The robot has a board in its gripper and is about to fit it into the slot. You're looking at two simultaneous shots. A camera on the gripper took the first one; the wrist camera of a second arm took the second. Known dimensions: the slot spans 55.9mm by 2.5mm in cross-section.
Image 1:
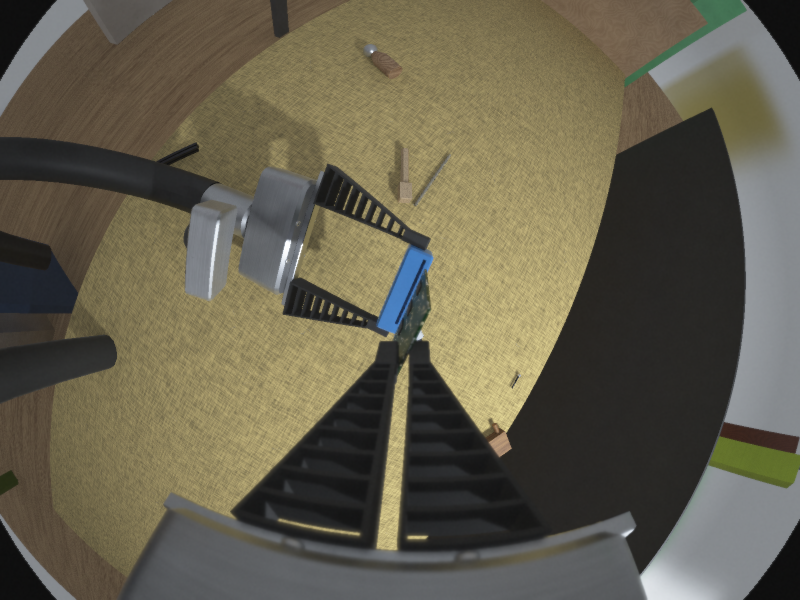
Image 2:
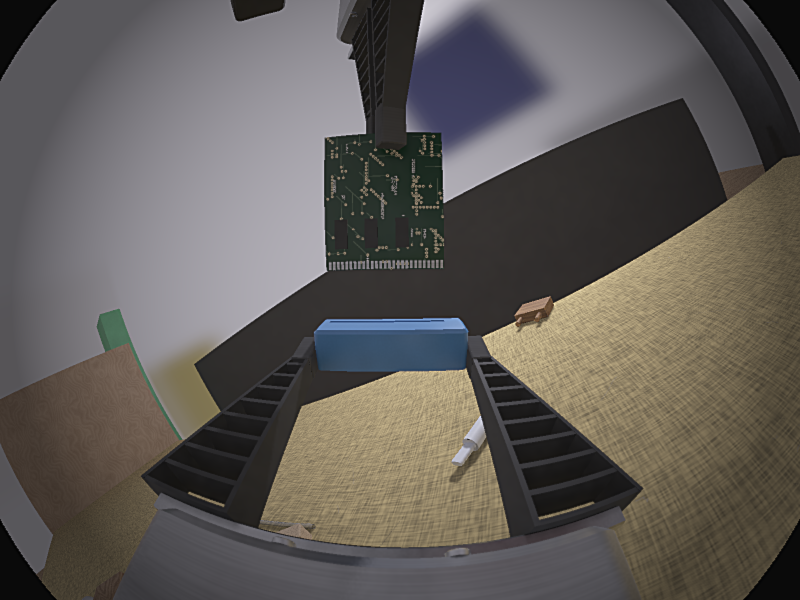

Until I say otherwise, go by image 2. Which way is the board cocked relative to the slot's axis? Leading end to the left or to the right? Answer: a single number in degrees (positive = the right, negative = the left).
0

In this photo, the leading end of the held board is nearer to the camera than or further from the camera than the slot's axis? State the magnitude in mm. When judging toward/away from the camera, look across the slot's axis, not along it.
0.0 mm

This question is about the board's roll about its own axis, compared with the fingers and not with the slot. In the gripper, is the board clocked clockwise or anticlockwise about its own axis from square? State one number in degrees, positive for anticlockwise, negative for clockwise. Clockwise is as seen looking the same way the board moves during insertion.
-24

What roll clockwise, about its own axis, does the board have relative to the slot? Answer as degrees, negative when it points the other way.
0

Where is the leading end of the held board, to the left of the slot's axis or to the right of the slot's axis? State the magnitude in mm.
Left, 0.2 mm
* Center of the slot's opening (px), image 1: [409, 293]
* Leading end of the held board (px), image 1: [409, 305]
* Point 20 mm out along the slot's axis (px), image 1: [409, 303]
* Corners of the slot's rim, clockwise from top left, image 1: [423, 259], [426, 260], [397, 324], [394, 323]
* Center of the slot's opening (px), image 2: [386, 321]
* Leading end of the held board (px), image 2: [384, 269]
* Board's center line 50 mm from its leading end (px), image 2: [382, 162]
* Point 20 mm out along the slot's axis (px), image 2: [385, 280]
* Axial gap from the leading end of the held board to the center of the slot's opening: 25.2 mm
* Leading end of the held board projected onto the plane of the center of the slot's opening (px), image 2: [385, 321]
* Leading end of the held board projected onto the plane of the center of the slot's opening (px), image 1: [410, 293]
